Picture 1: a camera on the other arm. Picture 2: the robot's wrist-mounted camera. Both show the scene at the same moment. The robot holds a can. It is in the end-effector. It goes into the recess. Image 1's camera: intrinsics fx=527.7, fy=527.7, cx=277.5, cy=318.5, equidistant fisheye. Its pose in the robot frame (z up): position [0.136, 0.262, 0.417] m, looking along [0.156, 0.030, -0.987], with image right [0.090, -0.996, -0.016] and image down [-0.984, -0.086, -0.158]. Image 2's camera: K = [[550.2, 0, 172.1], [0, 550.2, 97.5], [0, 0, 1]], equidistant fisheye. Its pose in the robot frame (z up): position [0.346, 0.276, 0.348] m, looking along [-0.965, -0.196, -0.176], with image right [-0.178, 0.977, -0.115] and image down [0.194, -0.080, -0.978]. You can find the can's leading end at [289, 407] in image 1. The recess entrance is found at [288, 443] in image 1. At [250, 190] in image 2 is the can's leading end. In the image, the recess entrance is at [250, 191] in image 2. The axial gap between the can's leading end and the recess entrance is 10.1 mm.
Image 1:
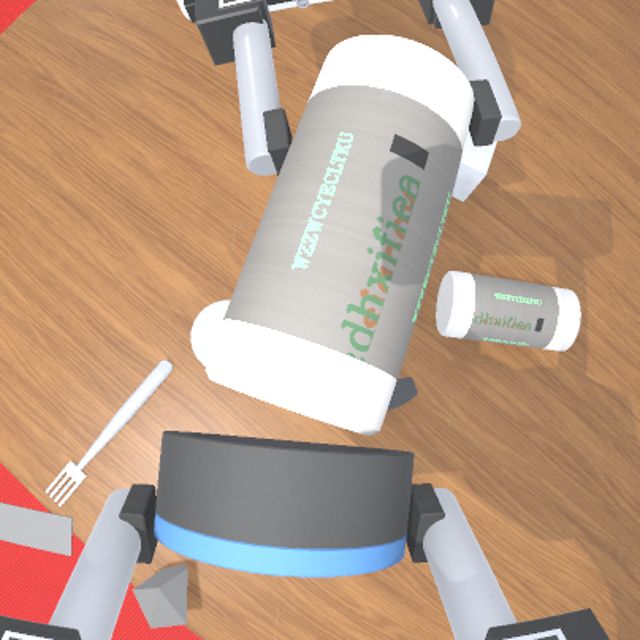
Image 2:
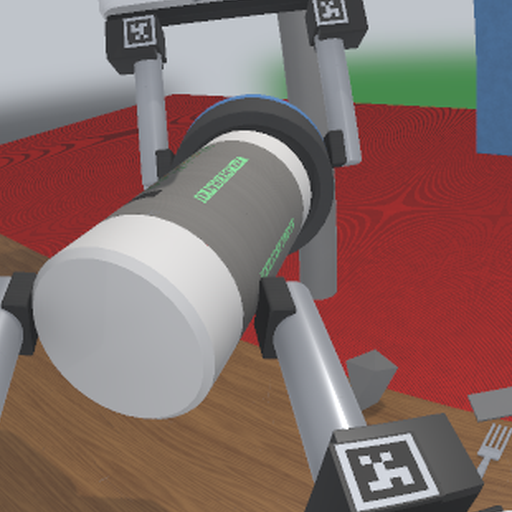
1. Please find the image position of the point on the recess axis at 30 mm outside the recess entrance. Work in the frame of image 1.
[297, 341]
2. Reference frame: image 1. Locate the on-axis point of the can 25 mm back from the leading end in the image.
[319, 324]
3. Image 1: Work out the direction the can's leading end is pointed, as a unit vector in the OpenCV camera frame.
[-0.34, 0.93, -0.13]
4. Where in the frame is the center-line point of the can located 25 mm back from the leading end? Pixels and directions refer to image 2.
[230, 213]
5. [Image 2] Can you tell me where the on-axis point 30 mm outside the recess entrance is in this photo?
[247, 223]
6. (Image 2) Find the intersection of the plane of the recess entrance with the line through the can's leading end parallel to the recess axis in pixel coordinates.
[251, 180]
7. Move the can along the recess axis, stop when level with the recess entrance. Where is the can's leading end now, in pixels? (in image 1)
[286, 443]
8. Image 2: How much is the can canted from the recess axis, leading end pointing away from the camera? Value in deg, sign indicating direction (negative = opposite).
0.8
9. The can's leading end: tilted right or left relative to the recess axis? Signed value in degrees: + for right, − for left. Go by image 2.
14.8
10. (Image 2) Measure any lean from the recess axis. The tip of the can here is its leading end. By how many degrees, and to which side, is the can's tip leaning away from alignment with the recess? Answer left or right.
14.8 degrees, right
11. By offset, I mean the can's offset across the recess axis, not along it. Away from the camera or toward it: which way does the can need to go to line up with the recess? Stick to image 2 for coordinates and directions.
away
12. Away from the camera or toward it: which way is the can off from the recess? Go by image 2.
toward
